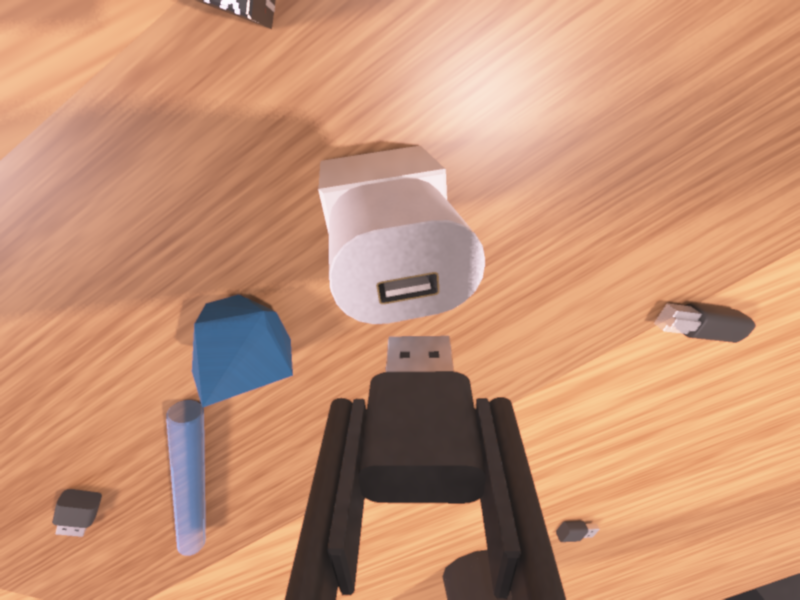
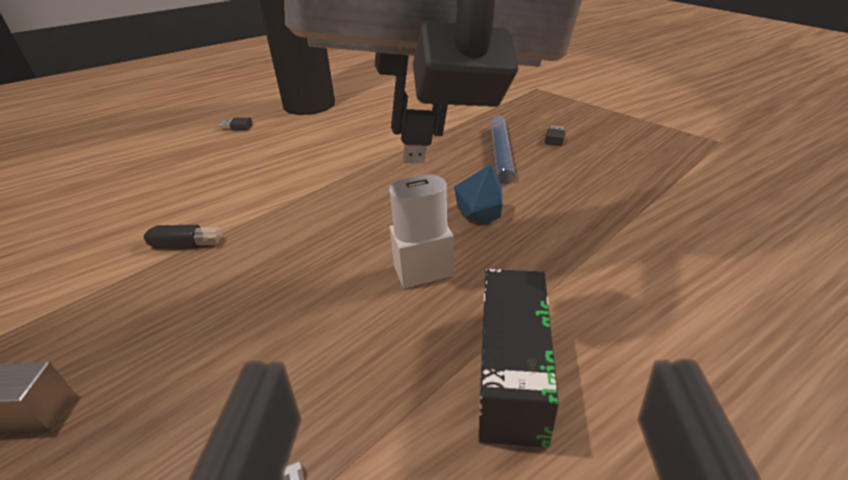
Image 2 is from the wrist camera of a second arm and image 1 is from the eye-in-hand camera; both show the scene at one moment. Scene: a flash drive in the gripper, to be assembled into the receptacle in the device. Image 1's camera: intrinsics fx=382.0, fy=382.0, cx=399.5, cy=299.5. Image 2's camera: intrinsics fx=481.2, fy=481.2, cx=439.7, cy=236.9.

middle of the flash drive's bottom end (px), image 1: (419, 344)
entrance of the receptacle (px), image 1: (408, 288)
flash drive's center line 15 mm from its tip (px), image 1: (420, 402)
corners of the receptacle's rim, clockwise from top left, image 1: (377, 283), (436, 273), (438, 293), (381, 303)
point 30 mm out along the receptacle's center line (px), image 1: (445, 392)
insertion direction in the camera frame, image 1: [-0.16, -0.53, 0.83]
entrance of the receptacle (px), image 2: (417, 183)
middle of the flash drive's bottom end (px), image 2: (413, 161)
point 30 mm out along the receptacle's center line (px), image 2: (413, 135)
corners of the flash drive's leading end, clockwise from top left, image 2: (402, 159), (422, 160), (424, 163), (403, 163)
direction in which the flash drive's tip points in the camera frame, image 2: [-0.15, 0.82, 0.56]
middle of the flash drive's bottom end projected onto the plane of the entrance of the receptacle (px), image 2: (414, 177)
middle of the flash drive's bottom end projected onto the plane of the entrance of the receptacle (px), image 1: (409, 314)

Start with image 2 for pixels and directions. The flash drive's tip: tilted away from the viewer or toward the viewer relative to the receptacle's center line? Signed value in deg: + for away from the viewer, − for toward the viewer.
-2

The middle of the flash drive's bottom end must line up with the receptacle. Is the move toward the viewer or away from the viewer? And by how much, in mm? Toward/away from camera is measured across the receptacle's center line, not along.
6.7 mm toward

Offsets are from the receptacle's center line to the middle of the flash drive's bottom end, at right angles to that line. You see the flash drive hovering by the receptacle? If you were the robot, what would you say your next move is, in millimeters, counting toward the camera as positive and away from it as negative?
+6.7 mm

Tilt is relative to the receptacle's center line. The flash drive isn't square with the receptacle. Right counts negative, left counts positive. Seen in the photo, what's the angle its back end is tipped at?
-11°

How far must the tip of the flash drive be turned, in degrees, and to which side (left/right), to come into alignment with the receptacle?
11 degrees, right

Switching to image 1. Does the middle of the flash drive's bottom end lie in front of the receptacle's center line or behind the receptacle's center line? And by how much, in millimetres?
6.6 mm behind

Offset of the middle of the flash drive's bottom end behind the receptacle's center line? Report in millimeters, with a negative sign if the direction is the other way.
6.6
